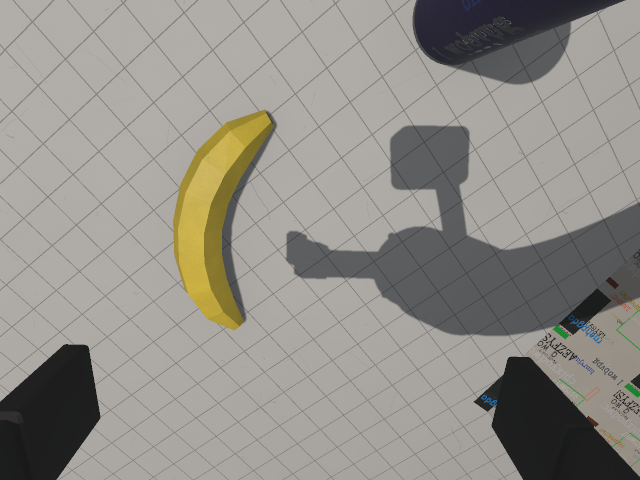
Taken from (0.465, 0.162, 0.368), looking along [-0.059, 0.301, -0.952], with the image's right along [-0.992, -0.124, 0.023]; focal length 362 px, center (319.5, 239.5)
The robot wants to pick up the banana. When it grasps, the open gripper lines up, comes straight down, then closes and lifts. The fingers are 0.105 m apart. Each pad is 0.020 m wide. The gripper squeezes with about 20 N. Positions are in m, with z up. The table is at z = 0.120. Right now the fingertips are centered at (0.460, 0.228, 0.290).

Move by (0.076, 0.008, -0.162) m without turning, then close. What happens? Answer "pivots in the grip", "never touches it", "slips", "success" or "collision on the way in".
success

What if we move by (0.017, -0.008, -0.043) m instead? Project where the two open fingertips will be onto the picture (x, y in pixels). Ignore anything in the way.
(114, 277) and (403, 287)

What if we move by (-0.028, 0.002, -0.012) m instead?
(217, 367) and (565, 376)

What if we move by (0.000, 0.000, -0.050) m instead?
(169, 294) and (436, 303)

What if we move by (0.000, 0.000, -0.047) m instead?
(166, 297) and (438, 306)
